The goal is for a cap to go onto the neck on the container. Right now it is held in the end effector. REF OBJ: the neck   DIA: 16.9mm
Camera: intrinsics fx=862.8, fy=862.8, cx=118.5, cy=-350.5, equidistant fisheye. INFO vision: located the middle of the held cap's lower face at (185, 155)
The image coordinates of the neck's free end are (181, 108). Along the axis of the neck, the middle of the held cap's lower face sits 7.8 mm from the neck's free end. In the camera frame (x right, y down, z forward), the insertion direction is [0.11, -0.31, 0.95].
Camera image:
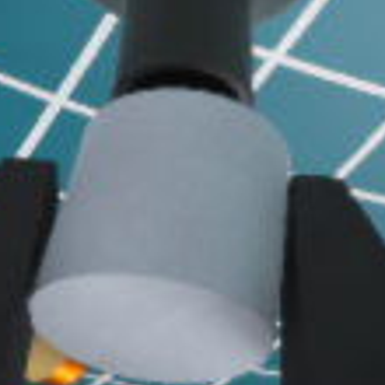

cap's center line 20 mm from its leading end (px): (155, 305)
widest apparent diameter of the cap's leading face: 207 px
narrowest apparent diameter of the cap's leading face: 124 px
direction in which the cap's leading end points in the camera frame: [0.19, -0.30, 0.93]
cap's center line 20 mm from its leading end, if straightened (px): (173, 308)
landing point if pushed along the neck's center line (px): (188, 105)

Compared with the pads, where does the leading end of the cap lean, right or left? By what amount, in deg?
right, 5°

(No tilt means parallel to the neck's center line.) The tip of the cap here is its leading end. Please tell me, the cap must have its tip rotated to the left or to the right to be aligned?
To the left.

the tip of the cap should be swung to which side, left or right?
left
